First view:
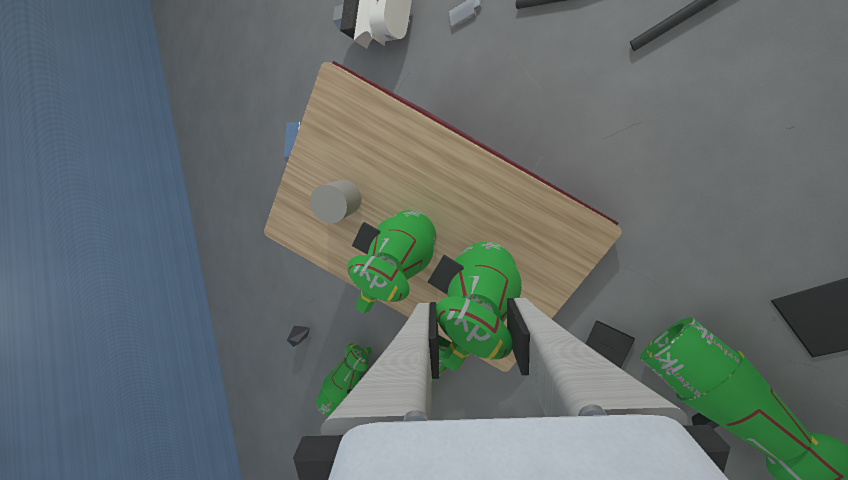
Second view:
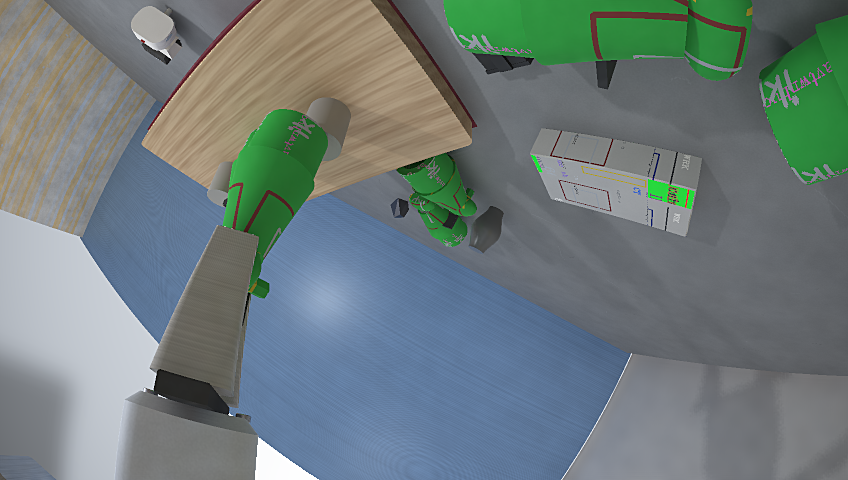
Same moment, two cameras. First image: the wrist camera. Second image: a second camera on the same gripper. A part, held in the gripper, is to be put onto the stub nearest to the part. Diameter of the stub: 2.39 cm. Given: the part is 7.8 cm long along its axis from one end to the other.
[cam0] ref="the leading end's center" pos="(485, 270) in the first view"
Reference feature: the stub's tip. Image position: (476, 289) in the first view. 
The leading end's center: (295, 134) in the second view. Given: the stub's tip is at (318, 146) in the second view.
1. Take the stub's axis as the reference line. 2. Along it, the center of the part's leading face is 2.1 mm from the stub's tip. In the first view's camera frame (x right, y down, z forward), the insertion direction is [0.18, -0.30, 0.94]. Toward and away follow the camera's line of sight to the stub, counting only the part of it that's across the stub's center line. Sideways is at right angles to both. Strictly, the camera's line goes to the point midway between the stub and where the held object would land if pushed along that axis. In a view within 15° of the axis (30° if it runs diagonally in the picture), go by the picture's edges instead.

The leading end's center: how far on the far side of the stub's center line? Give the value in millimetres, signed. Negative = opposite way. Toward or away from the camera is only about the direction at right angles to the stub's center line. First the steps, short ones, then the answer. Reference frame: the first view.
The first view: leading end at (485, 270), stub at (476, 289)
The second view: leading end at (295, 134), stub at (318, 146)
Let g be the gap along the axis, d the offset away from the first view's camera, and s the offset to the right in the first view
s ≈ 4.9 mm
In the first view it looks -11.1 mm out along the axis: 0.44 g + 0.9 d - 0.03 s = -11.1
In the second view it looks -2.0 mm out along the axis: 0.78 g + 0.04 d - 0.63 s = -2.0
Solving: g = 2.1 mm, d = -13.2 mm
=> -13.2

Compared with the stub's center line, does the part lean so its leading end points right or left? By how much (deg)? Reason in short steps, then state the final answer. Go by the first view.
Leading end at (485, 270)
50 mm back along its center line: (478, 305)
If it were straight, that would be at (485, 315)
The difference has a component of 7.9 px left
At about 2.33 px/mm, that's 7.9 / 2.33 = 3.4 mm
Its tail end leans asin(3.4 / 50) = 4° that way, so its leading end points right
=> right, 4 degrees

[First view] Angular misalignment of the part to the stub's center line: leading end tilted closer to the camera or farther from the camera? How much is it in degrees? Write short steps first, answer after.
Leading end at (485, 270)
50 mm back along its center line: (478, 305)
If it were straight, that would be at (485, 315)
The difference has a component of 9.2 px closer to the camera
At about 2.03 px/mm, that's 9.2 / 2.03 = 4.5 mm
Its tail end leans asin(4.5 / 50) = 5° that way, so its leading end points farther from the camera
=> farther, 5 degrees

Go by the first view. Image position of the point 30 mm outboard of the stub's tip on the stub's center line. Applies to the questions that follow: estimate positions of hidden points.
(475, 314)

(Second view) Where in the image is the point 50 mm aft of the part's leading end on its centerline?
(252, 223)

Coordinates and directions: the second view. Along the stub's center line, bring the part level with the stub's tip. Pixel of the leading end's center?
(296, 131)

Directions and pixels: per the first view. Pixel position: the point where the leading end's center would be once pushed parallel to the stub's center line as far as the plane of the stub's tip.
(485, 269)
